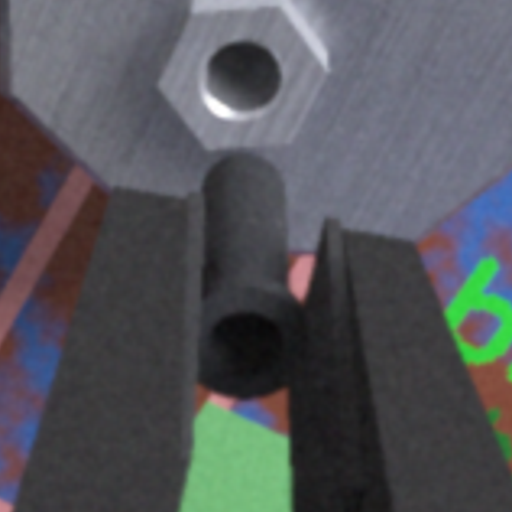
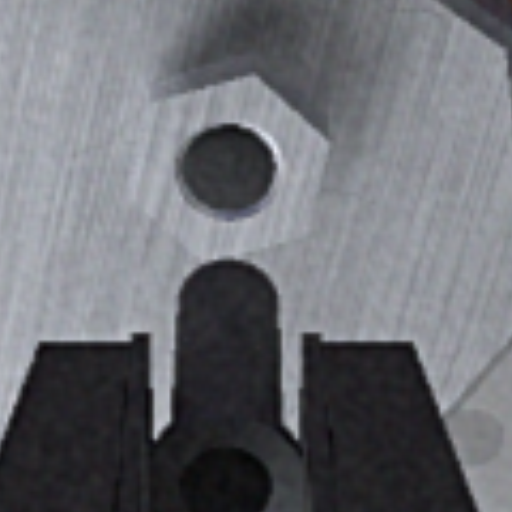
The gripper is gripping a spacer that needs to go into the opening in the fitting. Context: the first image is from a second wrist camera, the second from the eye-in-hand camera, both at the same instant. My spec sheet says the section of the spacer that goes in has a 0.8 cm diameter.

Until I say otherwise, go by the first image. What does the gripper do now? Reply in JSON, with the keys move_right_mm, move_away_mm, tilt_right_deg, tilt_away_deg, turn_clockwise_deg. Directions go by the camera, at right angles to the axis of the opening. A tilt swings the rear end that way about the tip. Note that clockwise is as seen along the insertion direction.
{"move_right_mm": 0.0, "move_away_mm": 0.0, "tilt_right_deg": 0, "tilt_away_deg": 0, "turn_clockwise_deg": 0}
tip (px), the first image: (243, 191)
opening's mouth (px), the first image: (242, 79)
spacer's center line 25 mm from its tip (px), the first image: (244, 328)
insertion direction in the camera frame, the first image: [0.00, -0.46, 0.89]
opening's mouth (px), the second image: (229, 171)
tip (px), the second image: (228, 305)
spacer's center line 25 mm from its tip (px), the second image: (226, 468)
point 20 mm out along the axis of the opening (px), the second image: (228, 268)
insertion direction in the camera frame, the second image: [0.00, -0.45, 0.89]
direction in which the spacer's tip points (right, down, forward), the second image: [0.01, -0.45, 0.89]
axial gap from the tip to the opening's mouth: 26.8 mm
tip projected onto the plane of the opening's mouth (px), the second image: (228, 170)
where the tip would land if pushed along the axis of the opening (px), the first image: (243, 79)
